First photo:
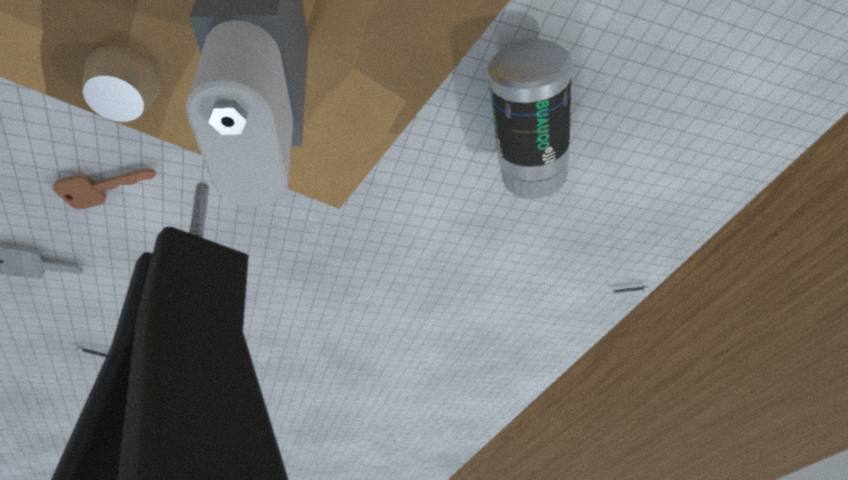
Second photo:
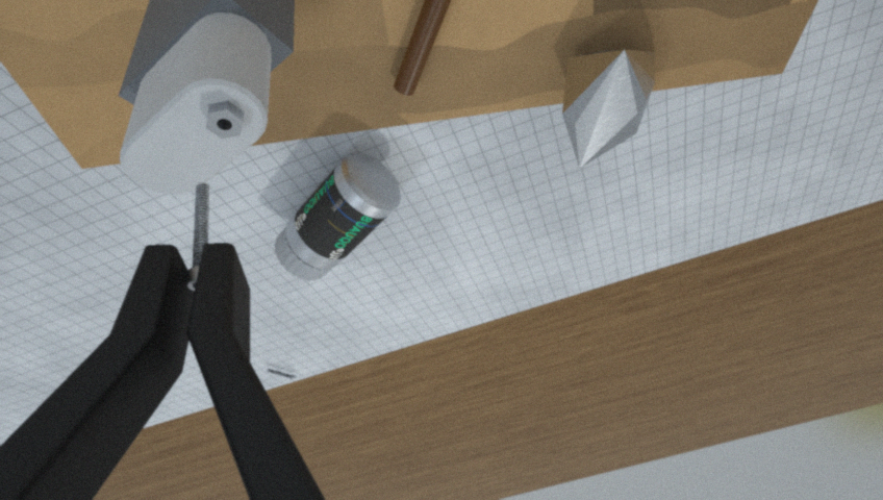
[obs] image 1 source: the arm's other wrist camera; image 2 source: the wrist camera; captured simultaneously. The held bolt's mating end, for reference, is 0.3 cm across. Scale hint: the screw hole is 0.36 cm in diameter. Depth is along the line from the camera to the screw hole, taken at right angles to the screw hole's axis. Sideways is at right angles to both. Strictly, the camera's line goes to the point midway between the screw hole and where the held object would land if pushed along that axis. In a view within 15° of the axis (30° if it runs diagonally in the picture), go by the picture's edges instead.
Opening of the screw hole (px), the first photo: (227, 121)
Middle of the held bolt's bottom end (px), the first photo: (202, 186)
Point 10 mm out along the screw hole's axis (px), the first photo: (222, 146)
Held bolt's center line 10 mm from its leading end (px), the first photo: (198, 216)
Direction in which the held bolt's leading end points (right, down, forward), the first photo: [-0.18, -0.74, 0.65]
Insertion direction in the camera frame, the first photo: [-0.10, -0.76, 0.64]
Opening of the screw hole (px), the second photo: (224, 124)
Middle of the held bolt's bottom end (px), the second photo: (202, 186)
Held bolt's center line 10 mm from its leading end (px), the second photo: (201, 221)
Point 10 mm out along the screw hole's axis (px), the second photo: (220, 151)
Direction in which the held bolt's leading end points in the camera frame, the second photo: [-0.21, -0.80, 0.57]
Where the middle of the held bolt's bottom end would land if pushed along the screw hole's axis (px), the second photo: (213, 119)
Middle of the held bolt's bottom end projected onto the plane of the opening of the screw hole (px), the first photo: (217, 123)
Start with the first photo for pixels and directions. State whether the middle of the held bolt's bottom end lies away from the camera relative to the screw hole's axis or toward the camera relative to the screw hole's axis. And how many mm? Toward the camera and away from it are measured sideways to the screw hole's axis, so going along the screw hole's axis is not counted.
2 mm away
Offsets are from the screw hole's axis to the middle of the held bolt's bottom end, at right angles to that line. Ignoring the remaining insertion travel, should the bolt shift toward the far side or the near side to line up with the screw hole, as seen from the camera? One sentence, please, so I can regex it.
It should shift toward the near side.
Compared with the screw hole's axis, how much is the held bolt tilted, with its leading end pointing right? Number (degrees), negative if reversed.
-3.4
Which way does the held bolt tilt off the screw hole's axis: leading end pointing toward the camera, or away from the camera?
Away
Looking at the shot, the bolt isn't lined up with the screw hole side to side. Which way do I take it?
Right
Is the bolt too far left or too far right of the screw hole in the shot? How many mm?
Left, 2 mm
